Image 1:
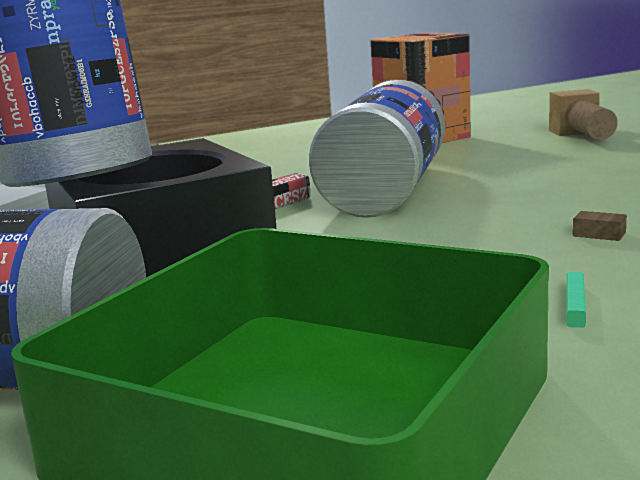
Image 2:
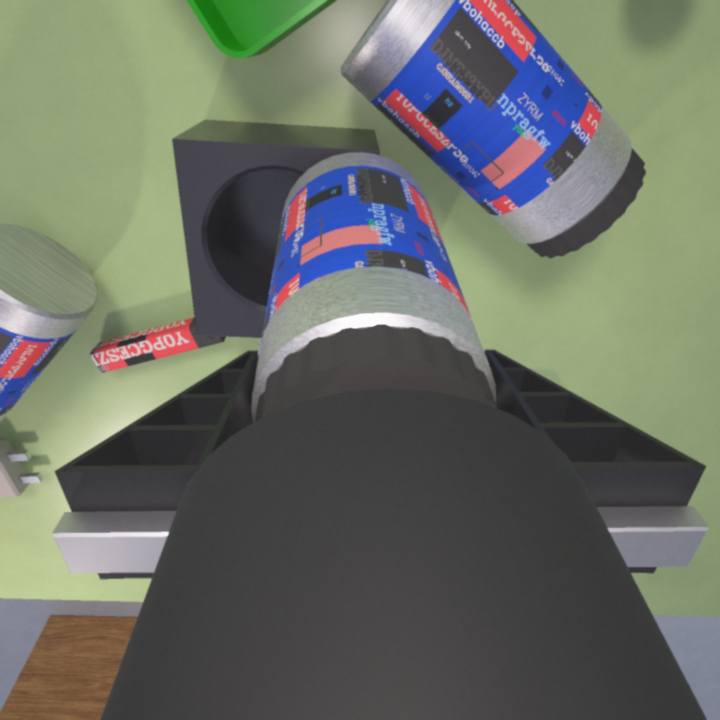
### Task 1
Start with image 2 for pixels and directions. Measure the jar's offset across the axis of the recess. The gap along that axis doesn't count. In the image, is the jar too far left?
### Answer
No
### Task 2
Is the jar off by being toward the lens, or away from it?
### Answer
Toward the lens, 17.7 mm.
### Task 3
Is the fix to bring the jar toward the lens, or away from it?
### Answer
Away from the lens, 17.7 mm.
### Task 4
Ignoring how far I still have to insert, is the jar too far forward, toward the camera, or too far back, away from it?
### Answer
It's too far forward.
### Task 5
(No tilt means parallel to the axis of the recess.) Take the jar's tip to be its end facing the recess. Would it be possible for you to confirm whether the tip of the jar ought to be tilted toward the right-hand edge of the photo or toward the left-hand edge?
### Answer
It ought to be tilted toward the right-hand edge.
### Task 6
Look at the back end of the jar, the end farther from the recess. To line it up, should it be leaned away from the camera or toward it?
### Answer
Toward it
